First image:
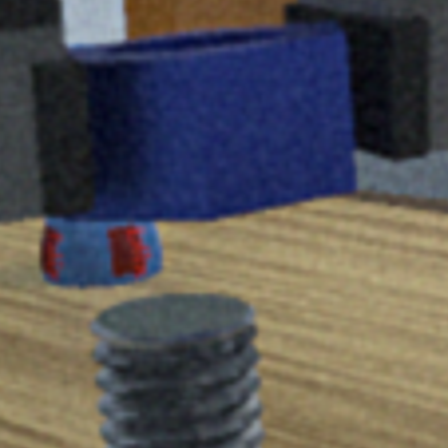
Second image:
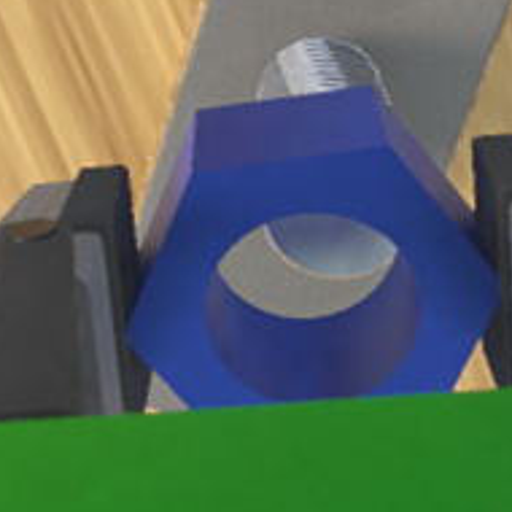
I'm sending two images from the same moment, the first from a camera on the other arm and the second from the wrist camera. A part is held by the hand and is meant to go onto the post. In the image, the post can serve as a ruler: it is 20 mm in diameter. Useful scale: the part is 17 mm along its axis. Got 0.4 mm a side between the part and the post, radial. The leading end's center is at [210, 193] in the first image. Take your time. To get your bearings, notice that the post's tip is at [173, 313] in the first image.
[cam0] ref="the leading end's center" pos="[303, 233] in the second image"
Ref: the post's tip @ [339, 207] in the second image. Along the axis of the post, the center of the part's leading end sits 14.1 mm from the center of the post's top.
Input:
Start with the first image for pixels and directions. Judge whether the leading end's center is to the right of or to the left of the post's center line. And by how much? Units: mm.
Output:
Right, 5.3 mm
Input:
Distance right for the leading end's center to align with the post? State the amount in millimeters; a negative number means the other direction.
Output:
-5.3
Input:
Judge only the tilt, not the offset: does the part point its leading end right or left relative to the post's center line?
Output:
Right
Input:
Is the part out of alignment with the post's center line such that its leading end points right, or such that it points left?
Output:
Right
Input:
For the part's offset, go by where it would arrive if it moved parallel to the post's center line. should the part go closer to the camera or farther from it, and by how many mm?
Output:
farther from the camera, 0.9 mm
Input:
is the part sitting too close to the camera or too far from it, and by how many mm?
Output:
too close to the camera, 0.9 mm
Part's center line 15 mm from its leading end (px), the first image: [196, 60]
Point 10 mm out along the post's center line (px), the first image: [166, 229]
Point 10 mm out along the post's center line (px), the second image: [344, 241]
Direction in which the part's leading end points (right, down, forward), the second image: [0.01, -0.29, 0.96]
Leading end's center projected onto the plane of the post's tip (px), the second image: [299, 186]
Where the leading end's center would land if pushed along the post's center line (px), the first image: [219, 312]
